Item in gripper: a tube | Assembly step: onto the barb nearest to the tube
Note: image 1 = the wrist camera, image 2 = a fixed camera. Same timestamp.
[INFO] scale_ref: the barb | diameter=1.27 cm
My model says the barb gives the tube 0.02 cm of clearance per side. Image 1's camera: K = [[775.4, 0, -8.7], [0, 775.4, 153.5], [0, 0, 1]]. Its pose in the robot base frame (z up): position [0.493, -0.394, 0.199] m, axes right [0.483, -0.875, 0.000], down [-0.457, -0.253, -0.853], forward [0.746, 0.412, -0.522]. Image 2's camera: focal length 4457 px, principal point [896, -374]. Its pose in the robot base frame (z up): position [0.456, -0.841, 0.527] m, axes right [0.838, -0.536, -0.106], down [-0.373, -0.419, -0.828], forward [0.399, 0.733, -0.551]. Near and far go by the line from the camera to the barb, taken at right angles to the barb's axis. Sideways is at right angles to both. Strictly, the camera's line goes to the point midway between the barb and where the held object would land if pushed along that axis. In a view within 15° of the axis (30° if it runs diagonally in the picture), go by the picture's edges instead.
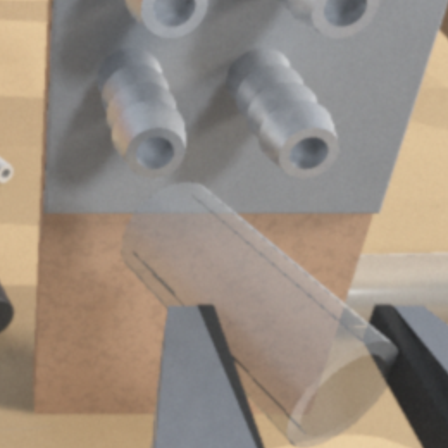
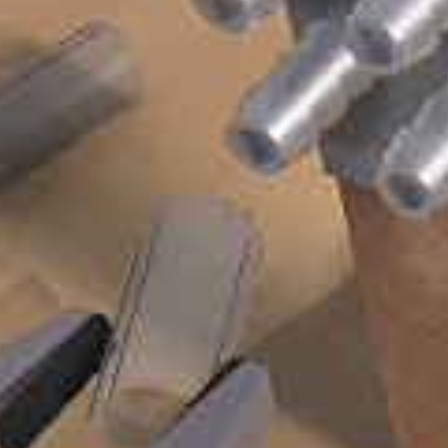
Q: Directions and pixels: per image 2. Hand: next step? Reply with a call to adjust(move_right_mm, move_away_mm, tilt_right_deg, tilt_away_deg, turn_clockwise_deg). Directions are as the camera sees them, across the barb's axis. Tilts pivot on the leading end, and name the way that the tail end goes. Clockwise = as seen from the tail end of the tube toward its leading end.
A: adjust(-3.2, -3.9, -19, 16, 0)
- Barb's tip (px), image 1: [155, 153]
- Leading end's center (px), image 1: [166, 227]
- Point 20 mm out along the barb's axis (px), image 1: [180, 225]
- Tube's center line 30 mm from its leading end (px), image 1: [308, 362]
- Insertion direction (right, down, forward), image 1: [0.00, -0.52, 0.85]
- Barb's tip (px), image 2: [253, 147]
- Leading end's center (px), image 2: [202, 236]
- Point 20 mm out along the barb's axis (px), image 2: [170, 236]
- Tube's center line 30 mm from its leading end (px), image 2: [160, 390]
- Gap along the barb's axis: 13.8 mm
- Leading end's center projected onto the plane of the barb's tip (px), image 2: [259, 174]
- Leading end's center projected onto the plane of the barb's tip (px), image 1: [151, 178]
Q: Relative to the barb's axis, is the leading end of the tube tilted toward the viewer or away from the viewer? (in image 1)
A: Toward
